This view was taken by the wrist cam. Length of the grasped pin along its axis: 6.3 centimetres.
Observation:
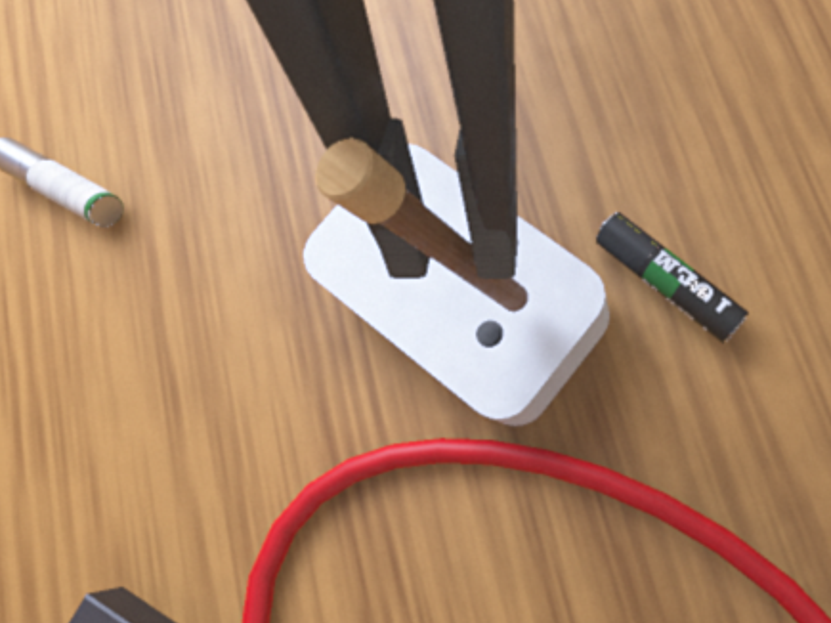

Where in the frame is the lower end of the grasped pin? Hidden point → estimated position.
(516, 299)
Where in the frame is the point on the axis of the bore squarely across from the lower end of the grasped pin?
(480, 325)
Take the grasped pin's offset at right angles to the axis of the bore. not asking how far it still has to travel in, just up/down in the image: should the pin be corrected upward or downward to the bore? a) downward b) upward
a
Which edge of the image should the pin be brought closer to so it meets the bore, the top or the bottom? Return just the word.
bottom
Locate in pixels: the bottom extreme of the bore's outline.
(489, 347)
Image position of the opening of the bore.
(489, 333)
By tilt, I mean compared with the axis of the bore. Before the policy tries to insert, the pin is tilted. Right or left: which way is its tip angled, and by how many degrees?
Right, 10 degrees
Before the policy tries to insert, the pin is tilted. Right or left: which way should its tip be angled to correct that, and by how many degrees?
Left, 10 degrees
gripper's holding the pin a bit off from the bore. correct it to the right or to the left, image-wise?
to the left
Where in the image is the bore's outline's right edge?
(503, 333)
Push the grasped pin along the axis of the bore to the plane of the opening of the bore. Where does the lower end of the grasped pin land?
(523, 308)
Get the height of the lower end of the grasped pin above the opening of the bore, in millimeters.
9
